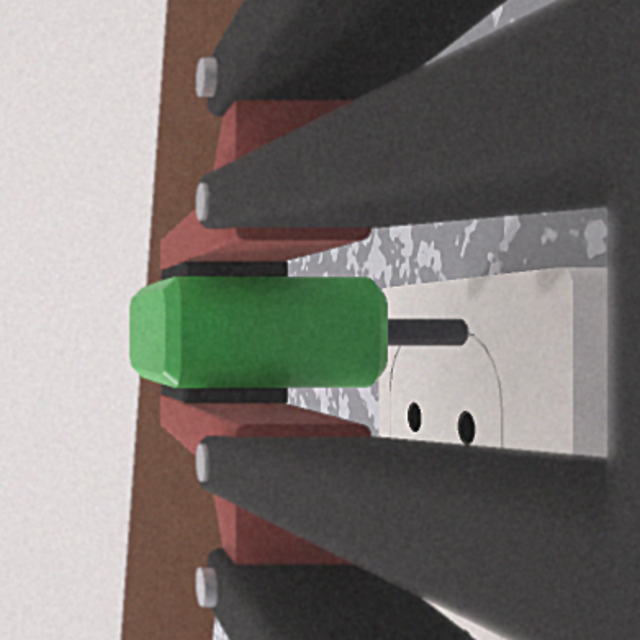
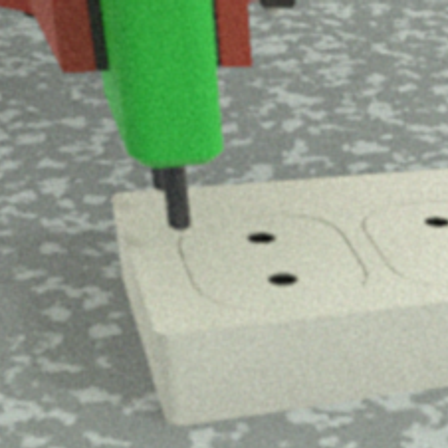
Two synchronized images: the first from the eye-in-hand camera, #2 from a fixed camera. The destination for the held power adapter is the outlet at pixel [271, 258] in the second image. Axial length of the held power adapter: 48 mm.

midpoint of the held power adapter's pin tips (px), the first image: (433, 332)
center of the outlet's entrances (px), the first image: (438, 422)
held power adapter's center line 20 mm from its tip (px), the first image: (314, 332)
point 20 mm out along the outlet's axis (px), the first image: (328, 422)
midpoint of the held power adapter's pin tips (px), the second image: (171, 207)
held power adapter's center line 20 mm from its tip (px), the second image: (160, 106)
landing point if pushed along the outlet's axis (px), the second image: (175, 239)
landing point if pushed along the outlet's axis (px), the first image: (475, 332)
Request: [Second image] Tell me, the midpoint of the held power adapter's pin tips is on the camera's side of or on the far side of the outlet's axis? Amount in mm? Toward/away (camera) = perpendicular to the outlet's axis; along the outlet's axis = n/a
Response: 9.7 mm to the far side
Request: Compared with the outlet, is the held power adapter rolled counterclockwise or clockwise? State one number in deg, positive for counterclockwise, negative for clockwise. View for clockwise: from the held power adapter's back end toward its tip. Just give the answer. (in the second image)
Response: 0
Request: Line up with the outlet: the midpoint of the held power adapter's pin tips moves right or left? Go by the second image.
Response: right
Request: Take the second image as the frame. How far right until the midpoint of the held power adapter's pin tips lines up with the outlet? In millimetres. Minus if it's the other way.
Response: +18.0
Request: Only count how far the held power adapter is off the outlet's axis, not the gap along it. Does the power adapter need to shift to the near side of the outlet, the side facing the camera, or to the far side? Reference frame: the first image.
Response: far
